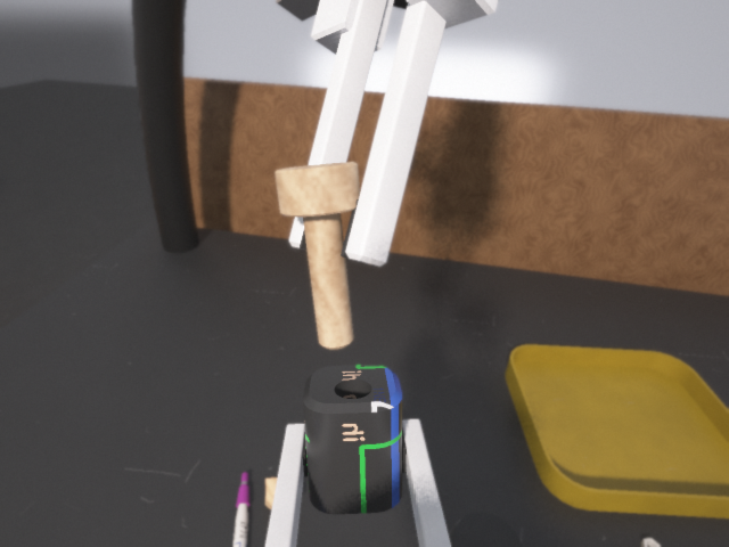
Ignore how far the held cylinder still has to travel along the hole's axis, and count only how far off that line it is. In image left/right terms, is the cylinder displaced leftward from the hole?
Yes
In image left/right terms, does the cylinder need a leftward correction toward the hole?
No
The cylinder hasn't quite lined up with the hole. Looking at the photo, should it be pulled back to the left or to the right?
It should be pulled back to the right.
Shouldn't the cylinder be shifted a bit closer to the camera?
No
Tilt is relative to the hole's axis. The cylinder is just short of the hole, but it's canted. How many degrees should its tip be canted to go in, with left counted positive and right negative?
+3.9°
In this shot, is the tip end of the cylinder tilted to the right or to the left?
It's tilted to the right.
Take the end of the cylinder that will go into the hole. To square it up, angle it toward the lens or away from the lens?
Toward the lens
